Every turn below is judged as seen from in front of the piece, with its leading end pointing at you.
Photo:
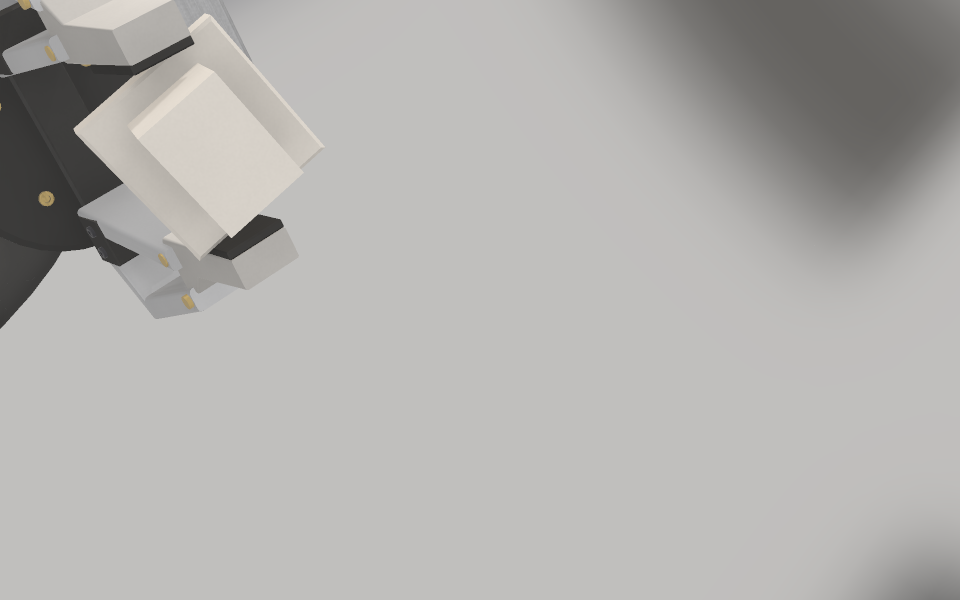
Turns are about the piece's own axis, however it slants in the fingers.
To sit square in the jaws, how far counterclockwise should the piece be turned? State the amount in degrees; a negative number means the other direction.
-16
